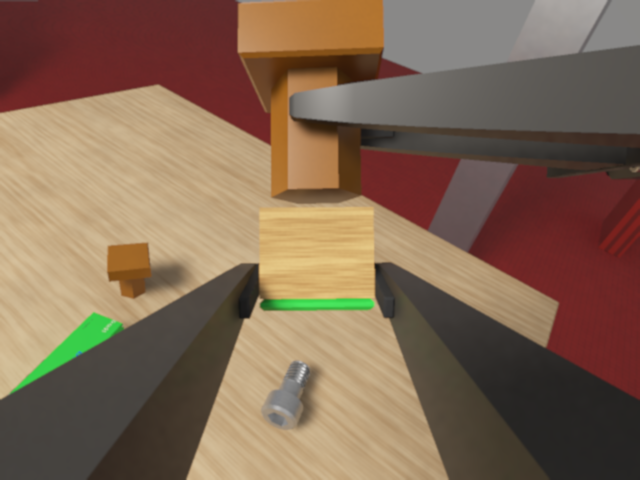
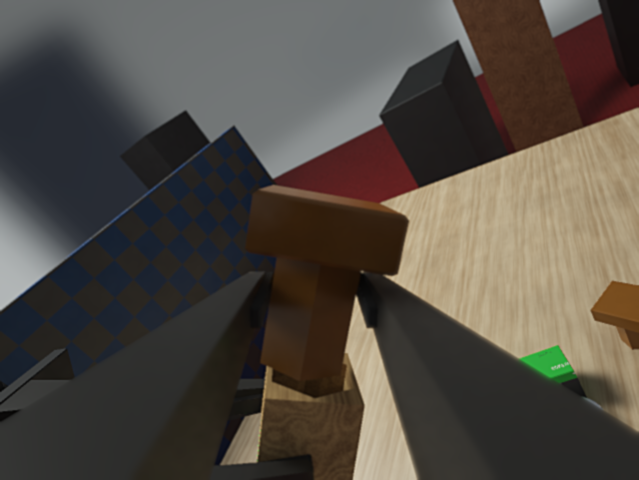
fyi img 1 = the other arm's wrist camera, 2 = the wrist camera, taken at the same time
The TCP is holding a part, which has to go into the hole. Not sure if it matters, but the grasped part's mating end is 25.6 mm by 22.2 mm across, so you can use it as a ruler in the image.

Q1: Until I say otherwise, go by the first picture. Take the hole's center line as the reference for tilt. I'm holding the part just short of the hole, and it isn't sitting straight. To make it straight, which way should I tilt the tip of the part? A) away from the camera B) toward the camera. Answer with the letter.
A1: A
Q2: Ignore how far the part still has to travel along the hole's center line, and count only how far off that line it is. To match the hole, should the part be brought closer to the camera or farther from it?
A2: Farther
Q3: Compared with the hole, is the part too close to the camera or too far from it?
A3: Too close
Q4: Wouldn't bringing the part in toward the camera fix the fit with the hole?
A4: No
